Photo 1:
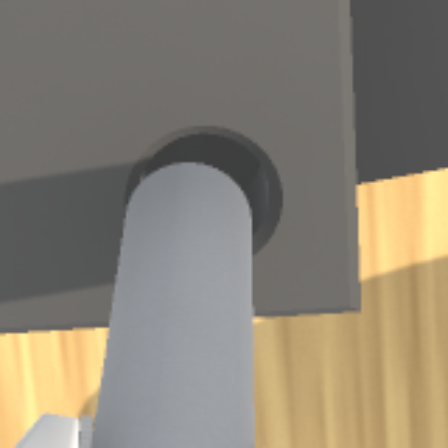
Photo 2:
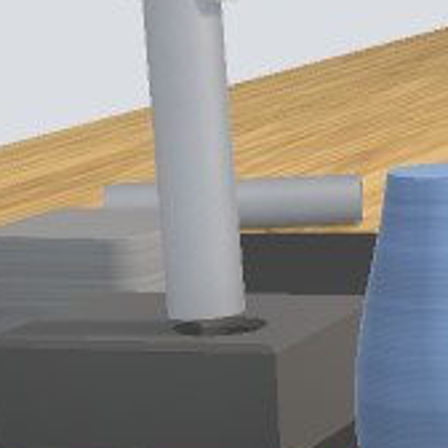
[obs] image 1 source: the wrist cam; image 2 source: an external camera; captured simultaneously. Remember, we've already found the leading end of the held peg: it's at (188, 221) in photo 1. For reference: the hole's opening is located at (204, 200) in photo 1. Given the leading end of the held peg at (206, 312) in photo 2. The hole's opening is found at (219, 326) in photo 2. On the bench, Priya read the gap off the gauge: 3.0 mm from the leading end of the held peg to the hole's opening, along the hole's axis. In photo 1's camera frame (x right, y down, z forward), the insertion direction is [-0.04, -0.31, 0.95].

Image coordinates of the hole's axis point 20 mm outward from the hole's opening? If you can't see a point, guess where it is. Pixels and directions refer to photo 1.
(206, 266)

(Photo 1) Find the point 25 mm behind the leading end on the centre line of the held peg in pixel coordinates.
(182, 308)

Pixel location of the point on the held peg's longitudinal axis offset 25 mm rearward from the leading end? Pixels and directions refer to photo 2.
(196, 185)

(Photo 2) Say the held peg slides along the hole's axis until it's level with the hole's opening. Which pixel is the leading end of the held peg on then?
(207, 327)

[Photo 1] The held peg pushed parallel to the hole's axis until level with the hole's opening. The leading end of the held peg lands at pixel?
(188, 212)

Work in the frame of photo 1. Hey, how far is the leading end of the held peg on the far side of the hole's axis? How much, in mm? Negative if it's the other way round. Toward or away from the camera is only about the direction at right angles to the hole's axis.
1.5

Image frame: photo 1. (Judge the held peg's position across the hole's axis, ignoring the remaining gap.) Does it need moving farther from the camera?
No.

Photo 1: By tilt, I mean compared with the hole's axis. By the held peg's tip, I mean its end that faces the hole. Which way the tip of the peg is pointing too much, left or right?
It points too much to the right.

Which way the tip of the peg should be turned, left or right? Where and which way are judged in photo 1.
It should be turned to the left.
